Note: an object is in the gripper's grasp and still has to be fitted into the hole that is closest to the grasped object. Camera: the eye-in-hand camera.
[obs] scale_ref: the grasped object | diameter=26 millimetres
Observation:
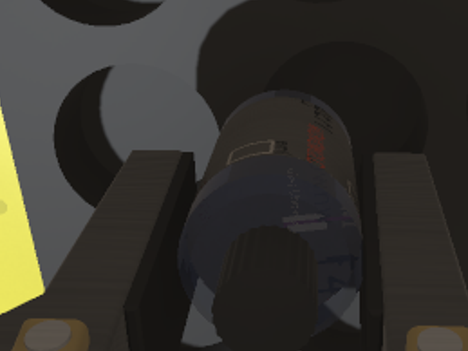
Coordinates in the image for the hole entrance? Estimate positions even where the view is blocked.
(342, 125)

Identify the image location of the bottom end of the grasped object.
(284, 151)

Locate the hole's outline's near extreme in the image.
(351, 41)

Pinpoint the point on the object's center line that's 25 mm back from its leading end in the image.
(278, 201)

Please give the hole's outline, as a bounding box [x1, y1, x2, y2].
[256, 41, 427, 203]

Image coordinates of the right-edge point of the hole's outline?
(427, 134)

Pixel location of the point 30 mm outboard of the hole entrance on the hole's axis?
(342, 183)

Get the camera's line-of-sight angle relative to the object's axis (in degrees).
19

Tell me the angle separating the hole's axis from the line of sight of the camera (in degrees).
18

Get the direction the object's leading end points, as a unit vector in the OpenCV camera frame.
[0.00, -0.28, 0.96]

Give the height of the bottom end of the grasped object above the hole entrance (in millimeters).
4.0

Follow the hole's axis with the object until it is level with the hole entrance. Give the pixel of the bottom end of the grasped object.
(286, 144)

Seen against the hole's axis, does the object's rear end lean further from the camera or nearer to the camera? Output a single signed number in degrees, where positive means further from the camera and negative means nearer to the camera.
-1

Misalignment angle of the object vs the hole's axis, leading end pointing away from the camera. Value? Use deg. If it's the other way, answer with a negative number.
+1

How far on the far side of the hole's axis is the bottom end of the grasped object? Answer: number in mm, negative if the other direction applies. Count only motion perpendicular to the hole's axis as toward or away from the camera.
+5.3

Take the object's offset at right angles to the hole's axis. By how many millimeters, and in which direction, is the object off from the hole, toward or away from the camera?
5.3 mm away from the camera

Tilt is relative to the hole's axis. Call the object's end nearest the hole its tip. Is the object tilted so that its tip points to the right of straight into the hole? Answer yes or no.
no

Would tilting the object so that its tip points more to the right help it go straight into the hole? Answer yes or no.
yes
